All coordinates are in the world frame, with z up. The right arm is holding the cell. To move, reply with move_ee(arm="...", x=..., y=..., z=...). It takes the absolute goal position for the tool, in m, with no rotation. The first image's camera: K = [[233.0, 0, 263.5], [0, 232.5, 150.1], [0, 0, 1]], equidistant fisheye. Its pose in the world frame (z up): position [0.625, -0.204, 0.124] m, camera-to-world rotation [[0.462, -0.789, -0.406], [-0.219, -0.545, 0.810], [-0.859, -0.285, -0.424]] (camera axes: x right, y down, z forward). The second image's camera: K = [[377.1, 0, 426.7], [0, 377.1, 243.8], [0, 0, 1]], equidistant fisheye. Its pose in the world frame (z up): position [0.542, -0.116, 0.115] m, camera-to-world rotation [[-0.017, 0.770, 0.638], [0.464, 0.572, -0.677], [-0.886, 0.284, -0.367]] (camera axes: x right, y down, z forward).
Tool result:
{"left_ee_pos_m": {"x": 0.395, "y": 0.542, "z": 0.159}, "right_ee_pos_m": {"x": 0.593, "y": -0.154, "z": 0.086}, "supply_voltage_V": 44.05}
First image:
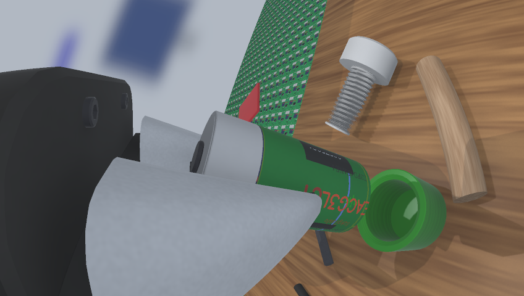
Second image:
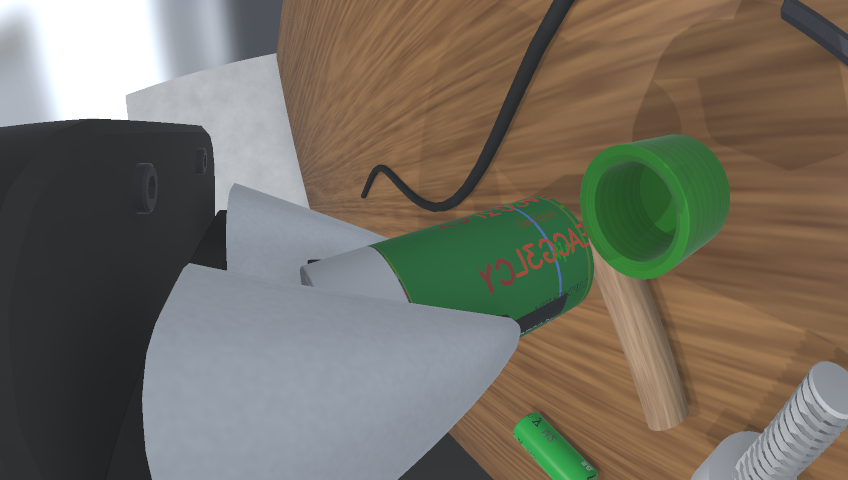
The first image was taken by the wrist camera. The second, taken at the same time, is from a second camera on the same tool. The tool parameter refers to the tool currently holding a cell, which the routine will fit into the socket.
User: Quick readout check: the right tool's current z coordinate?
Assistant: 0.086

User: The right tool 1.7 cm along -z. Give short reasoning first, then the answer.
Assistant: Now at {"x": 0.593, "y": -0.154, "z": 0.086}
Move by {"x": 0.000, "y": 0.000, "z": -0.017}
x: 0.593 + 0.000 = 0.593
y: -0.154 + 0.000 = -0.154
z: 0.086 - 0.017 = 0.069
Answer: move_ee(arm="right", x=0.593, y=-0.154, z=0.069)

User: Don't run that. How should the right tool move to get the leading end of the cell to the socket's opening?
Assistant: move_ee(arm="right", x=0.592, y=-0.155, z=0.054)

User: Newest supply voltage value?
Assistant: 44.05 V
